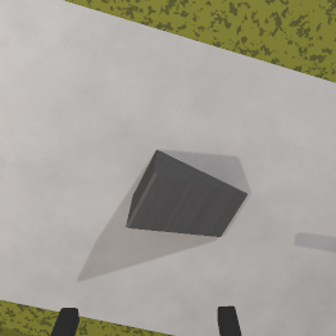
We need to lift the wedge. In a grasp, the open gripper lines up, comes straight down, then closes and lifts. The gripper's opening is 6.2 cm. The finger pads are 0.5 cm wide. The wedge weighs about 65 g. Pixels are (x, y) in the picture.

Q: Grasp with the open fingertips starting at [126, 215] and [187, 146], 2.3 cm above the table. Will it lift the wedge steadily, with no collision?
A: Yes.
